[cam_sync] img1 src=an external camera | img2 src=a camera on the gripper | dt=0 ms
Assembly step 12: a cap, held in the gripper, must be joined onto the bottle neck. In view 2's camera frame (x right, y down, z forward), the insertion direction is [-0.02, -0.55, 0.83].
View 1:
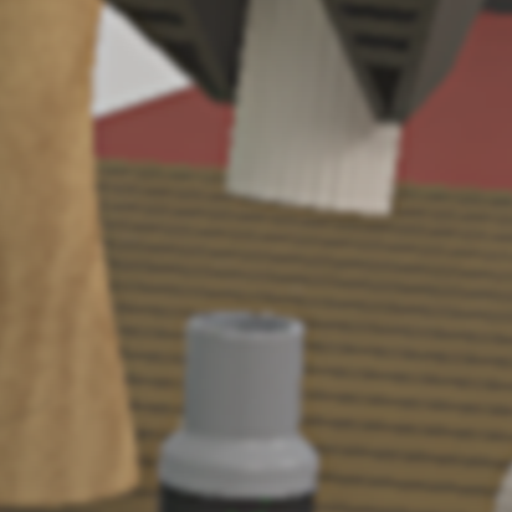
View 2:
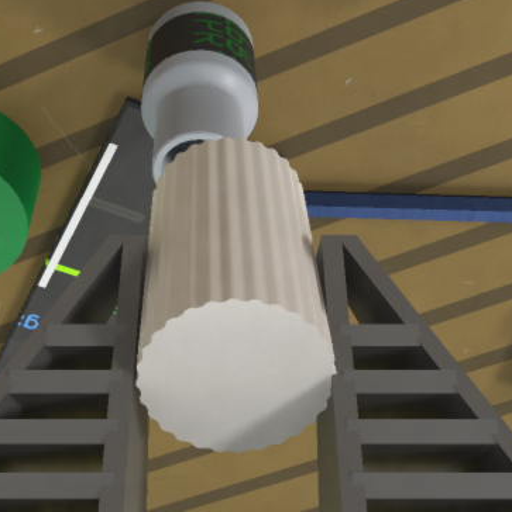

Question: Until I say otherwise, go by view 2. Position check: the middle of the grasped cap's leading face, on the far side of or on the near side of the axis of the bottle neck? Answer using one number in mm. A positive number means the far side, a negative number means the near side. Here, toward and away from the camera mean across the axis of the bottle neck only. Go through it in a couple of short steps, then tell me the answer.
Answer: View 2: leading end at (228, 203), bottle neck at (199, 171)
View 1: leading end at (307, 200), bottle neck at (245, 323)
Let g be the gap along the axis, d the offset away from view 2's camera, and s the offset to the right in view 2
s ≈ 3.9 mm
In view 2 it looks 4.1 mm out along the axis: 0.61 g + 0.79 d - 0.02 s = 4.1
In view 1 it looks 14.8 mm out along the axis: 0.98 g - 0.15 d - 0.1 s = 14.8
Solving: g = 14.6 mm, d = -6.0 mm
Answer: -6.0
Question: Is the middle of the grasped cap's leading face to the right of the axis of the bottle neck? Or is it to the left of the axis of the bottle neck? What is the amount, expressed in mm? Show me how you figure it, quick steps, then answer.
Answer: Leading end at (228, 203), bottle neck at (199, 171)
Gap along the axis ≈ 14.5 mm
Pushed straight on, it lands at (226, 137)
Its miss has a component of 27.3 px right
Scale that way ≈ 7.05 px/mm
Offset = 27.3 / 7.05 = 3.9 mm
Answer: 3.9 mm right
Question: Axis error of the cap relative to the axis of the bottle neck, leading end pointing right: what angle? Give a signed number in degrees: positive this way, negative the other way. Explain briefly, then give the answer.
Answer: Leading end at (228, 203)
30 mm back along its center line: (235, 367)
If it were straight, that would be at (234, 395)
The difference has a component of 1.3 px right
At about 10.14 px/mm, that's 1.3 / 10.14 = 0.1 mm
Its rear end leans asin(0.1 / 30) = 0° that way
Answer: 0
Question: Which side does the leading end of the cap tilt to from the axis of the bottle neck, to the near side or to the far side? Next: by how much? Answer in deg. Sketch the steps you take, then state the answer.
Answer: Leading end at (228, 203)
30 mm back along its center line: (235, 367)
If it were straight, that would be at (234, 395)
The difference has a component of 26.2 px to the near side
At about 6.78 px/mm, that's 26.2 / 6.78 = 3.9 mm
Its rear end leans asin(3.9 / 30) = 7° that way, so its leading end points to the far side
Answer: 7° to the far side
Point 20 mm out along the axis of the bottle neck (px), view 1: (255, 154)
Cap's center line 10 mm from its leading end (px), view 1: (318, 116)
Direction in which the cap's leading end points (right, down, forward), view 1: [-0.13, 0.98, 0.13]
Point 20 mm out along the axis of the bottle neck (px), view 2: (198, 267)
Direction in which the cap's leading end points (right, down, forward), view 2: [-0.03, -0.44, 0.90]
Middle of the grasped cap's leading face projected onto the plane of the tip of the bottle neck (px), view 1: (300, 322)
